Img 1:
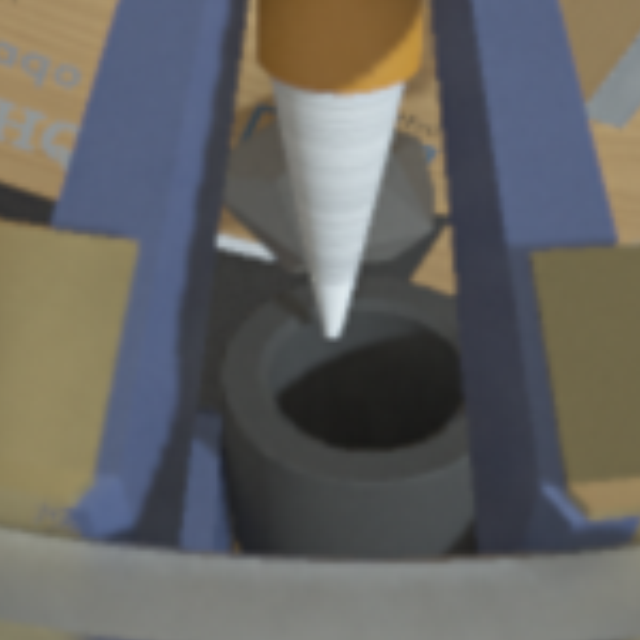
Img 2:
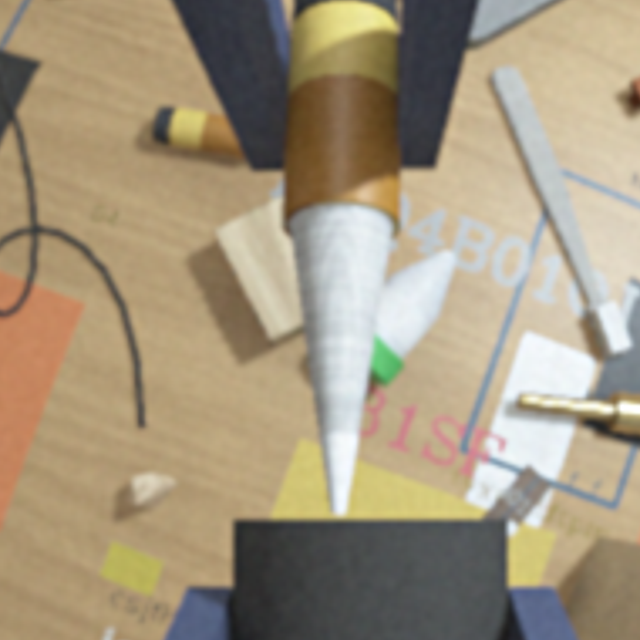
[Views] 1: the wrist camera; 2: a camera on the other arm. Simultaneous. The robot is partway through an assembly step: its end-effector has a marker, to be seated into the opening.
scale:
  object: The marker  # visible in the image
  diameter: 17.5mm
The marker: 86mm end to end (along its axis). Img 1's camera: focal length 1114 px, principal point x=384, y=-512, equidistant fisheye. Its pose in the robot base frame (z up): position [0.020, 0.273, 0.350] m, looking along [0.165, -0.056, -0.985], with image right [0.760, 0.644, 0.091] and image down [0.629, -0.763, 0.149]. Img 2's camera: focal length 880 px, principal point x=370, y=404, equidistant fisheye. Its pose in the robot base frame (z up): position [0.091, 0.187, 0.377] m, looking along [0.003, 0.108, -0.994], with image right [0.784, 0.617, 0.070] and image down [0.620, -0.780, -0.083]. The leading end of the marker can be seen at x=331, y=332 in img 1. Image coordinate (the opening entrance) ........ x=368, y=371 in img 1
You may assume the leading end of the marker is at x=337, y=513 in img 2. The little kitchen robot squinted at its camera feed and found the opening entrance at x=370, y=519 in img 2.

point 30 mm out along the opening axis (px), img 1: x=376, y=200
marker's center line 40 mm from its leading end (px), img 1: x=337, y=67
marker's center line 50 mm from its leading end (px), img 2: x=341, y=176
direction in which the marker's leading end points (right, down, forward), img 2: [0.00, 0.97, -0.23]
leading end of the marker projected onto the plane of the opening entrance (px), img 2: x=337, y=518
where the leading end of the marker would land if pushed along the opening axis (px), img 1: x=331, y=335
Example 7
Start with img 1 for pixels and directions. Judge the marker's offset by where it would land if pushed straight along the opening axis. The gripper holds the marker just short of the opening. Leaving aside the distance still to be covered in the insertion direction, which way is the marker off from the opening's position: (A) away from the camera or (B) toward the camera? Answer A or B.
A
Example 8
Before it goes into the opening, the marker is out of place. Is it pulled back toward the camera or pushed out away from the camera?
Pushed out
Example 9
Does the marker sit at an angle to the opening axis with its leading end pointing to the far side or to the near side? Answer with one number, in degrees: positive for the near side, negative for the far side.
6
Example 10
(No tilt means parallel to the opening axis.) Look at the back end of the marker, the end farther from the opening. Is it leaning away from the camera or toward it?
Away
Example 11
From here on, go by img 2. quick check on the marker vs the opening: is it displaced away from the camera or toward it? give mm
away from the camera, 6 mm
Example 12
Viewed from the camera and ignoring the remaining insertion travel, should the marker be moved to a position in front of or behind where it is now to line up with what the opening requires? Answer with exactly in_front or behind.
in_front
